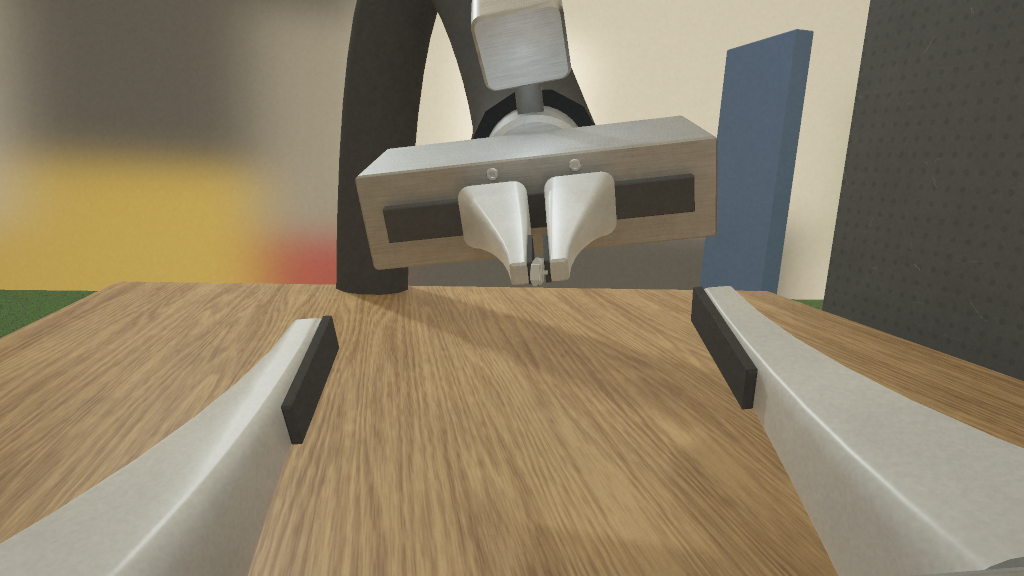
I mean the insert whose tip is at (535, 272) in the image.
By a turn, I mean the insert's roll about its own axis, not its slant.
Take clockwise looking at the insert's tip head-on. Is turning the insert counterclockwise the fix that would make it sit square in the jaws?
yes
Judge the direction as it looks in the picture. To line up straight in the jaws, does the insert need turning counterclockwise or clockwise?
counterclockwise
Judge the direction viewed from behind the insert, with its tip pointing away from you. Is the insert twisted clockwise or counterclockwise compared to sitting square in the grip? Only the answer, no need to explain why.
counterclockwise
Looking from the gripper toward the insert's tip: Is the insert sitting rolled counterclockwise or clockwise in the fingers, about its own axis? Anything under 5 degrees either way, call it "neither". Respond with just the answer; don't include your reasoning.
counterclockwise
